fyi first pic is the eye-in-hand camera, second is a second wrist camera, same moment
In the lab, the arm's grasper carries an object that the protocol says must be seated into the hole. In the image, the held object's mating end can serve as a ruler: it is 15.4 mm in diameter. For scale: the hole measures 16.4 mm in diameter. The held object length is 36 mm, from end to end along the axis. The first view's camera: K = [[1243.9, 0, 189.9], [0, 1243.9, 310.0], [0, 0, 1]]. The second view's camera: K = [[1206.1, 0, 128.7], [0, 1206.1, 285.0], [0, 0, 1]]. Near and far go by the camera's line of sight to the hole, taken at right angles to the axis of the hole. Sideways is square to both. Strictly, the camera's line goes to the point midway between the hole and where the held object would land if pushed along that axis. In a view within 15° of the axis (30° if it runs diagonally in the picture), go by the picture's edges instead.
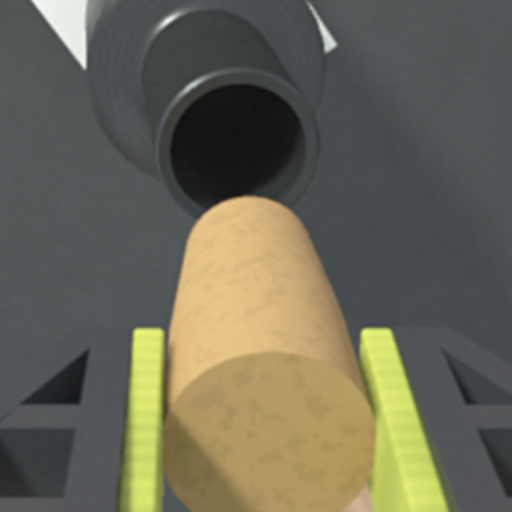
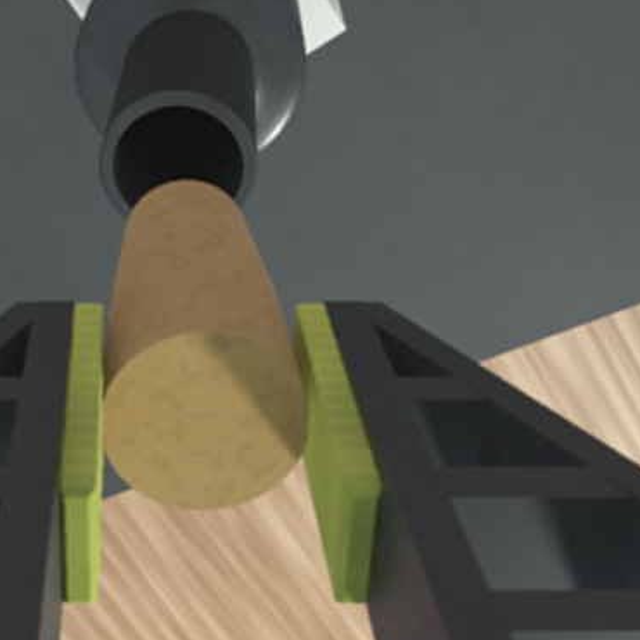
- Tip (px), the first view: (248, 256)
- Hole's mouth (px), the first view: (238, 151)
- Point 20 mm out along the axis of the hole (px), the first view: (260, 206)
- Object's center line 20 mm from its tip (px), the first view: (258, 348)
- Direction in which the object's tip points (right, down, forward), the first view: [0.00, -0.44, 0.90]
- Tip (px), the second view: (185, 237)
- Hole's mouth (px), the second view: (177, 167)
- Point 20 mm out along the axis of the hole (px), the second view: (169, 237)
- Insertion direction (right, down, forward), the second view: [0.08, -0.47, 0.88]
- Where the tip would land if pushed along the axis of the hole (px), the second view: (194, 145)
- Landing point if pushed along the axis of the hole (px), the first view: (221, 176)
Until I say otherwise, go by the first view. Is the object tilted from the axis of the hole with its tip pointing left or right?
Right
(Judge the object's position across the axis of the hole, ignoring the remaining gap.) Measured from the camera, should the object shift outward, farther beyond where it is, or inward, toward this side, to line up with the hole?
Inward
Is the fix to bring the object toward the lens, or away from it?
Toward the lens, 2.2 mm.
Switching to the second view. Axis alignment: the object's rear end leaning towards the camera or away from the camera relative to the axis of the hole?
Towards
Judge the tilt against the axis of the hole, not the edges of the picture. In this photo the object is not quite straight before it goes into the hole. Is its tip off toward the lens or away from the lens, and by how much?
Away from the lens, 2°
